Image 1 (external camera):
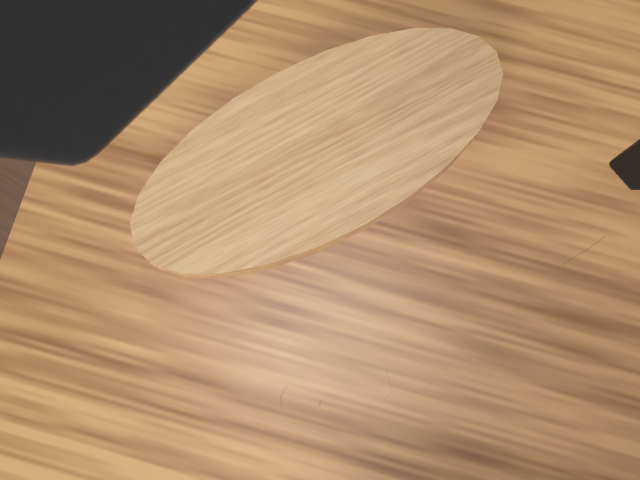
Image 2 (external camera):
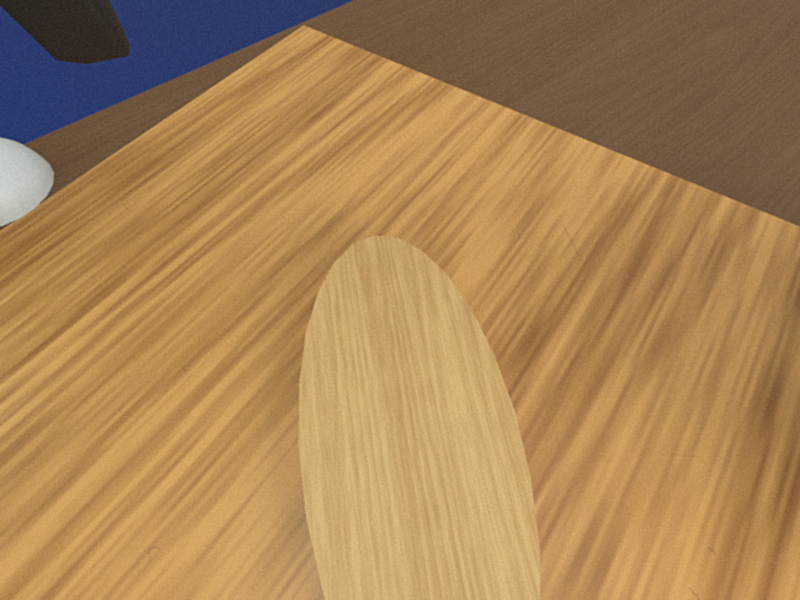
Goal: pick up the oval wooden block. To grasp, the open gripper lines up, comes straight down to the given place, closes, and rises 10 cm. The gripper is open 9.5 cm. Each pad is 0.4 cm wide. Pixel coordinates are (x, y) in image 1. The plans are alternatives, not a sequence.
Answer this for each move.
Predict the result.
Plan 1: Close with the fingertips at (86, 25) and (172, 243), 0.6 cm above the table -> A finger hits the oval wooden block on the way in.
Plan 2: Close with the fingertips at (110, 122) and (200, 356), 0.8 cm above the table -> It slips out as the fingers close.
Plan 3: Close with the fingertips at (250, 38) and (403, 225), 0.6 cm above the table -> It's held firmly, and lifts cleanly.
